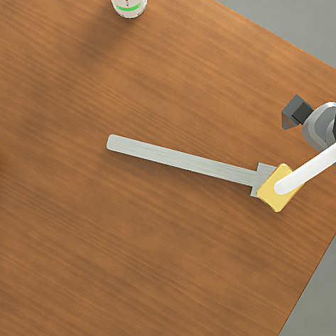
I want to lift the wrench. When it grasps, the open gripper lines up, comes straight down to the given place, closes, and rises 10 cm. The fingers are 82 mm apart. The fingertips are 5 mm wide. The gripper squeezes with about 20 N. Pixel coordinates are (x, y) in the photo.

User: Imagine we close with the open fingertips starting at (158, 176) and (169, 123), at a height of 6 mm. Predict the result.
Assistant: It swings in the fingers, since they grip too far from its center of mass.
